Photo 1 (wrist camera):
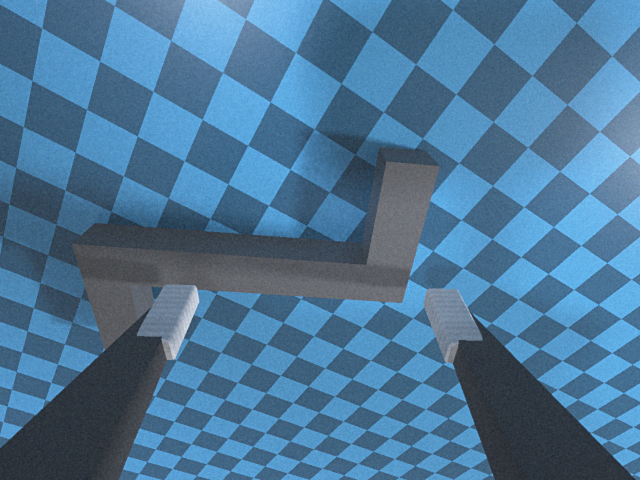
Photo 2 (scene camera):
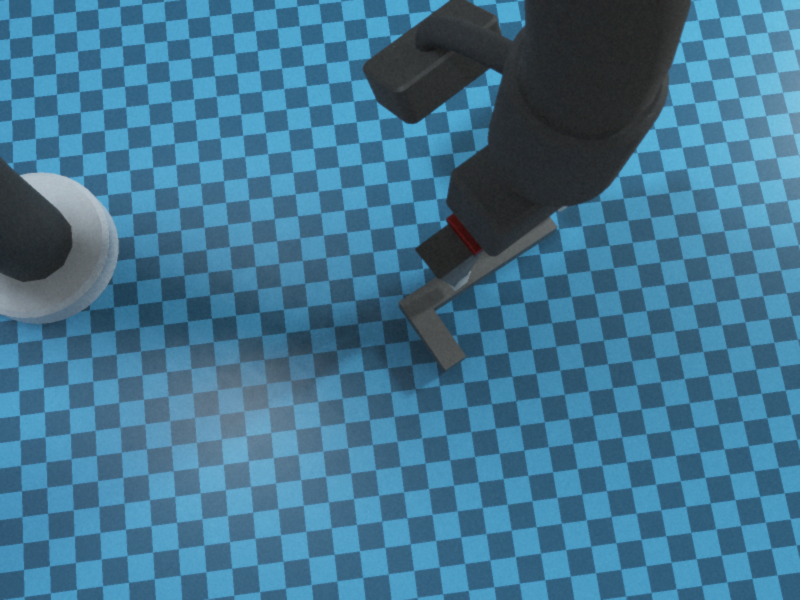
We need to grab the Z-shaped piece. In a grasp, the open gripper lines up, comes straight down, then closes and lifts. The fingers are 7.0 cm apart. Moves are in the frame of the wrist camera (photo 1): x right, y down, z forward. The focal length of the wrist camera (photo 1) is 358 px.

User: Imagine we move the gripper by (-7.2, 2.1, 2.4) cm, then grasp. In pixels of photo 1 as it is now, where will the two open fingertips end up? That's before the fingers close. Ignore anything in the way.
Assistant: (28, 339) and (216, 342)

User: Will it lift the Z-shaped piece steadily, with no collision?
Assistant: Yes.
